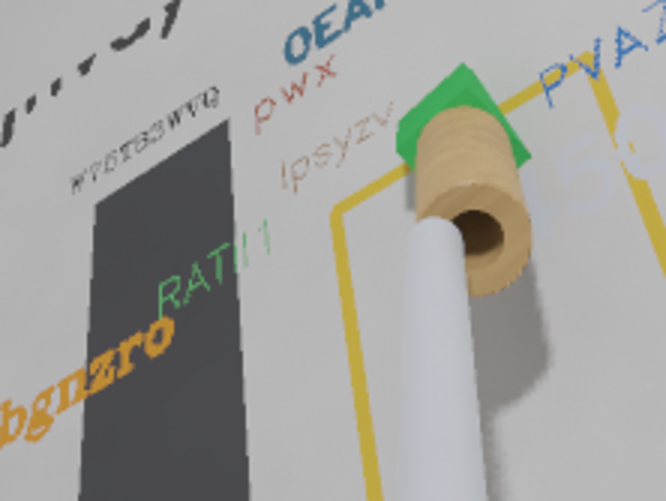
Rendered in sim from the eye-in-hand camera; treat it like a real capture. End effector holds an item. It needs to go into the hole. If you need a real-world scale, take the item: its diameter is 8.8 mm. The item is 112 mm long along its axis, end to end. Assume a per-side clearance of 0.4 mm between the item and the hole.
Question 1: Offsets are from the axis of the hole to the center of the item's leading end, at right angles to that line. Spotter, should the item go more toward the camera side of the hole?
No
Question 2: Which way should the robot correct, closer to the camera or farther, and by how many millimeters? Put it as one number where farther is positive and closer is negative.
+1.3 mm
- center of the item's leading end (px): (434,245)
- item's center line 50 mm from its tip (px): (439,410)
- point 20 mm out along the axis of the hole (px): (480,291)
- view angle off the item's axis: 21°
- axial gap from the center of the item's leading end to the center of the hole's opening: 4.5 mm
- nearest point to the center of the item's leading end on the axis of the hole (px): (475,250)
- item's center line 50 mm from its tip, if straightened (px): (439,410)
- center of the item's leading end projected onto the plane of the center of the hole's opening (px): (434,234)
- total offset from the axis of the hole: 6.4 mm
